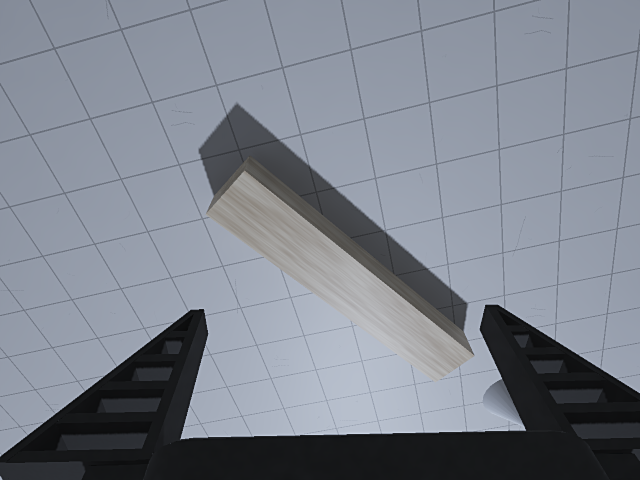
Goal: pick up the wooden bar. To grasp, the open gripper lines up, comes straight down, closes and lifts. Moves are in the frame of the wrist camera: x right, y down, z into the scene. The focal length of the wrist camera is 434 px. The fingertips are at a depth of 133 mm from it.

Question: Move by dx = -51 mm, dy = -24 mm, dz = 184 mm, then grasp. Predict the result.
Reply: A finger hits the wooden bar on the way in.

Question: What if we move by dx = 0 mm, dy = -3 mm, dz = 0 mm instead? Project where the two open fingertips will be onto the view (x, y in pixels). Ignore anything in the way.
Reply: [206, 310] and [482, 306]

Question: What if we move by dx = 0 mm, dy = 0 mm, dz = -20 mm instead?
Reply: [185, 336] and [511, 331]

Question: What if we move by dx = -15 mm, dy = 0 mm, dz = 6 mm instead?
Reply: [165, 318] and [430, 314]

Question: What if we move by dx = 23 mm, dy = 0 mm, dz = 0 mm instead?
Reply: [281, 321] and [556, 317]

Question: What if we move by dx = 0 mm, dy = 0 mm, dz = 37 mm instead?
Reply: [231, 304] and [447, 300]

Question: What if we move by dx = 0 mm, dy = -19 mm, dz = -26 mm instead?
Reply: [178, 263] and [522, 258]

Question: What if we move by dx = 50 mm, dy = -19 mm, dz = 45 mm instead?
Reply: [357, 255] and [562, 253]
